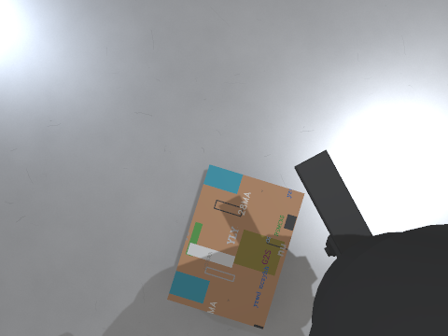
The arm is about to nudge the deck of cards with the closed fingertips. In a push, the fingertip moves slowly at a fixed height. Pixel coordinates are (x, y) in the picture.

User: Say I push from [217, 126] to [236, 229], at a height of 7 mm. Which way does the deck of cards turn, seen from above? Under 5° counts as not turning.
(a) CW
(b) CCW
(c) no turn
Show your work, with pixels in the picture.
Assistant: In the picture, it goes mostly down.
The center of mass is at [238, 244].
The push's line passes through the center of mass.
Pushing down, through the center of mass, slides it with almost no turn.
Answer: c
